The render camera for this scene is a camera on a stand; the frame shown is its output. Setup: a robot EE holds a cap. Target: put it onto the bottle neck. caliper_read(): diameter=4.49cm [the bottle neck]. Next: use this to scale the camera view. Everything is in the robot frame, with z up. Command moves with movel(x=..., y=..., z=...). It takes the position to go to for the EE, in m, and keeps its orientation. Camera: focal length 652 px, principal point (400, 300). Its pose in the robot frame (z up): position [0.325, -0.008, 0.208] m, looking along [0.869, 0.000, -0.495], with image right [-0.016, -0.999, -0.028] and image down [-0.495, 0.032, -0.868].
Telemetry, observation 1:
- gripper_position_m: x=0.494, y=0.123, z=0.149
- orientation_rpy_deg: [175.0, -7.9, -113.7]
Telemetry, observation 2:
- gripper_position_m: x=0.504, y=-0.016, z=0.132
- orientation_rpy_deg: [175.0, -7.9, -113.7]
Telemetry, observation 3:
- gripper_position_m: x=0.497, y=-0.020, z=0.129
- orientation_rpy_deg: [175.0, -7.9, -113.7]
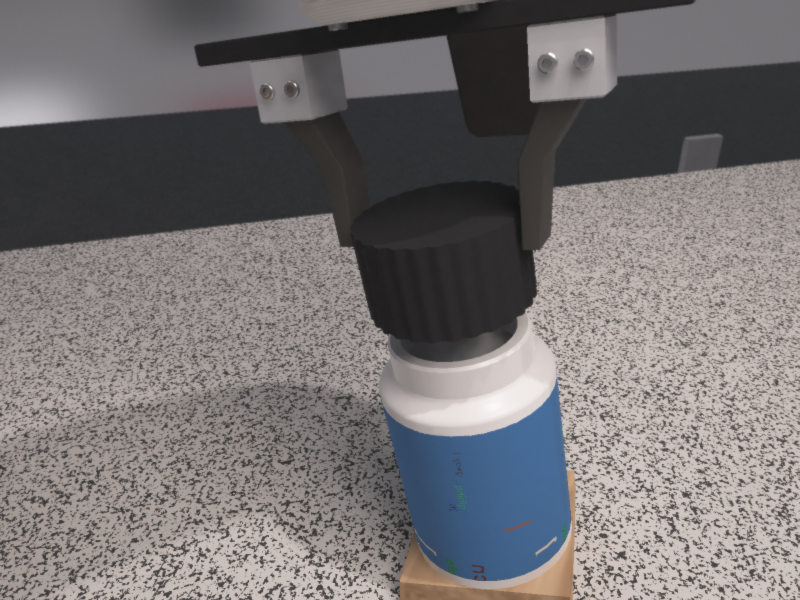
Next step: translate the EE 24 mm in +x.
movel(x=0.521, y=-0.020, z=0.129)
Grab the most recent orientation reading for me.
[175.0, -7.9, -113.7]
